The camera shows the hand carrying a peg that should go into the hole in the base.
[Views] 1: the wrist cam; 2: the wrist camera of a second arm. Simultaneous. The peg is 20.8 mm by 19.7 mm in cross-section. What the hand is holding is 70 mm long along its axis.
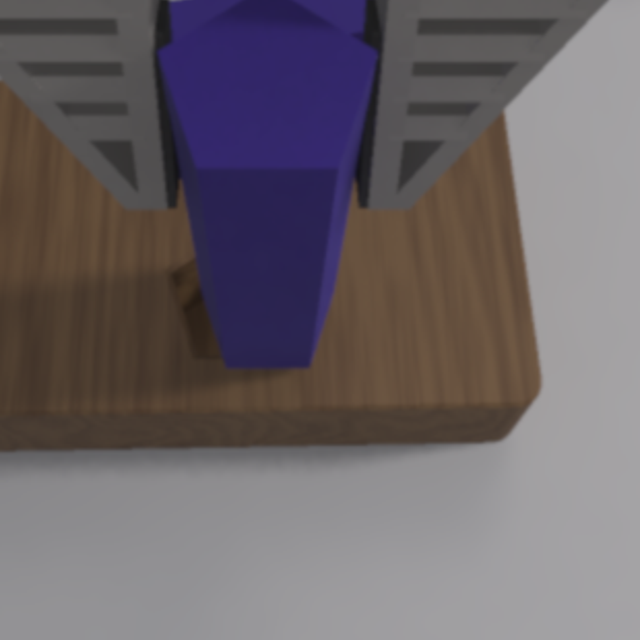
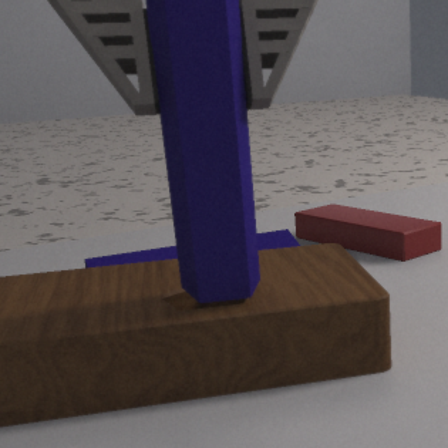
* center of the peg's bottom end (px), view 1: [267, 313]
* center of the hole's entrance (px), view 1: [245, 292]
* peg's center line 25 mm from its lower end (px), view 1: [267, 255]
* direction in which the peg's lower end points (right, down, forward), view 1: [0.00, 0.37, 0.93]
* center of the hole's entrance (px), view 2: [208, 294]
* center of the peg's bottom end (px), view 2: [222, 288]
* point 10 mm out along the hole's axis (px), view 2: [204, 258]
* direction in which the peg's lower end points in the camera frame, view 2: [0.01, 0.90, 0.44]
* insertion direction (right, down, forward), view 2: [0.04, 0.93, 0.37]
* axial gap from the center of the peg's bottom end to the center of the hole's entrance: 3 mm
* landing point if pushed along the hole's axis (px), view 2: [223, 298]
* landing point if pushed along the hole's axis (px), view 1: [268, 320]
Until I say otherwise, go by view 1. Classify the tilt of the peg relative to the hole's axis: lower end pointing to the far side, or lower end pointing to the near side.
far side
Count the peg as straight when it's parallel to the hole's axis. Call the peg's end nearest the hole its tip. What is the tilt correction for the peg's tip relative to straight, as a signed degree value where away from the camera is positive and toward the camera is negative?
-5°
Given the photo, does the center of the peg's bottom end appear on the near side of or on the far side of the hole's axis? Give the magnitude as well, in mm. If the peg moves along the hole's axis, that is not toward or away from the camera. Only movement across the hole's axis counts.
5 mm to the near side
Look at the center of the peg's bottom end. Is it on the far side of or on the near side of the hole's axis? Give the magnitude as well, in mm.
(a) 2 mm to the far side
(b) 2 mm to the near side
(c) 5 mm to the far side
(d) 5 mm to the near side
d
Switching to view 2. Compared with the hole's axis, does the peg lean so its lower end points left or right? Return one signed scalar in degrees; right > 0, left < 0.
-1
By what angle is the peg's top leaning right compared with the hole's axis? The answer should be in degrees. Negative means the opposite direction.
1
